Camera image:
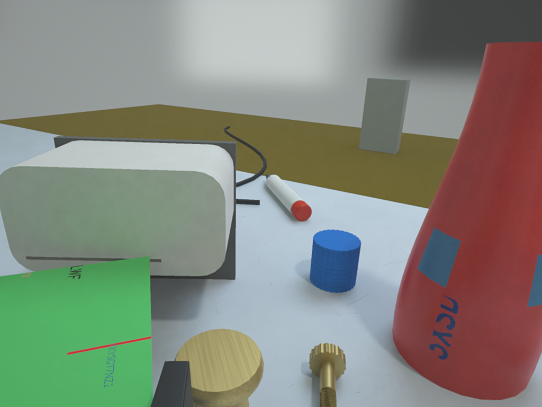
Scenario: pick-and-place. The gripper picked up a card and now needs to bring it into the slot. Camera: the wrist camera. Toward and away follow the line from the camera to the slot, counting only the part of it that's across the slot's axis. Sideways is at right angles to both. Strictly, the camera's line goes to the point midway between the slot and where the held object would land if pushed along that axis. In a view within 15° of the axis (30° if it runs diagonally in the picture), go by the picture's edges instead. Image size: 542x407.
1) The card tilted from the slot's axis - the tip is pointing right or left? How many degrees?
left, 12 degrees
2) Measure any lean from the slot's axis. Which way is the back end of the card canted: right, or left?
It's canted right.
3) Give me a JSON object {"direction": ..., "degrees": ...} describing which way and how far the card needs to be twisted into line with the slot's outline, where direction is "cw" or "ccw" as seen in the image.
{"direction": "cw", "degrees": 2}
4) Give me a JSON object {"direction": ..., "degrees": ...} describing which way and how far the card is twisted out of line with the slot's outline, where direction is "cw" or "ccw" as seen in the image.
{"direction": "ccw", "degrees": 2}
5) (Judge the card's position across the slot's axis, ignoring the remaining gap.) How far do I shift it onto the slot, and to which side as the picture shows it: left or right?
3.2 mm to the right
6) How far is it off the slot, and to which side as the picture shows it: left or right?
3.2 mm to the left
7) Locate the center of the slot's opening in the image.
(94, 259)
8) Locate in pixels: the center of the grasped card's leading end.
(77, 266)
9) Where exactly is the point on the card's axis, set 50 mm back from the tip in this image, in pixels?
(47, 358)
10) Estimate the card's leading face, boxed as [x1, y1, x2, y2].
[0, 256, 146, 278]
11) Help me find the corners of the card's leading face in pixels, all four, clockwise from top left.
(0, 275), (145, 256), (146, 258), (1, 278)
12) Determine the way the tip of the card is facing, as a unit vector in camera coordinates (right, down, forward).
[-0.30, -0.35, 0.89]
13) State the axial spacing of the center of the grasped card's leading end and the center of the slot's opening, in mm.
7.6 mm
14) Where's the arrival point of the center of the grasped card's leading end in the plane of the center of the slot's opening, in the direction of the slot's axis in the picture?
(85, 257)
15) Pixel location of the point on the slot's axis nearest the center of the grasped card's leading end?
(85, 269)
